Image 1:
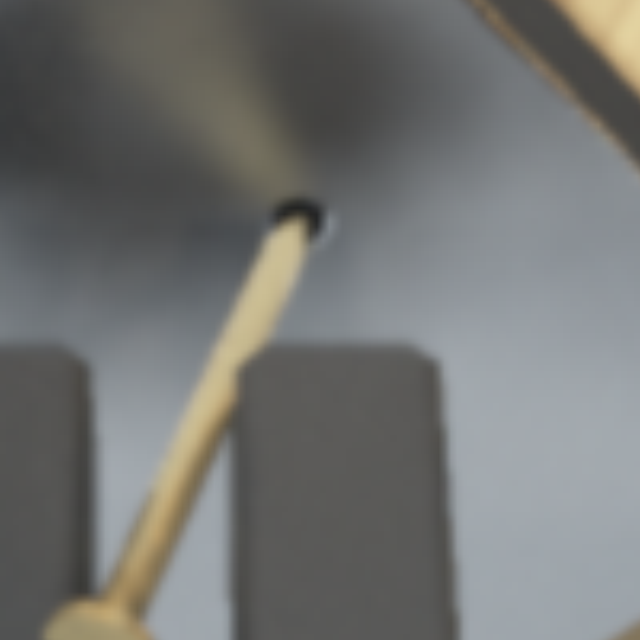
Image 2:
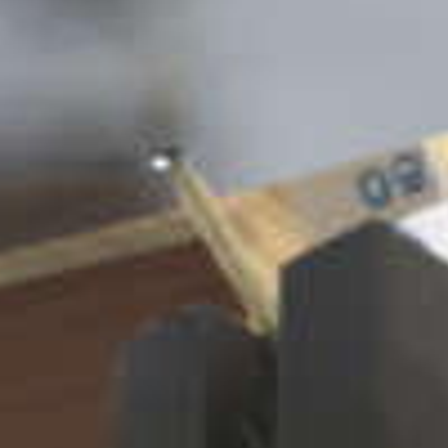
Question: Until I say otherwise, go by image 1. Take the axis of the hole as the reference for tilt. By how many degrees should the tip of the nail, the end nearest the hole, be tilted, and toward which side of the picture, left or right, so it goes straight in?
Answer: 18° to the left

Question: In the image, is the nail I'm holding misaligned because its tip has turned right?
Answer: Yes

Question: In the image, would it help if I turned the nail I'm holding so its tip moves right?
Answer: No
